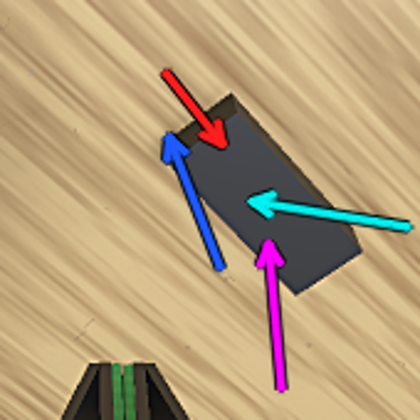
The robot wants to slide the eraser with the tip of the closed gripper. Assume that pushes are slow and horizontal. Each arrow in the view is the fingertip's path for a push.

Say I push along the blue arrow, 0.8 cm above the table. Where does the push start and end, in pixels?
From (220, 267) to (169, 137)

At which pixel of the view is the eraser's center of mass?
(264, 197)

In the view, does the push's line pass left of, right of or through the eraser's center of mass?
Left of it

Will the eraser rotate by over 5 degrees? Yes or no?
Yes
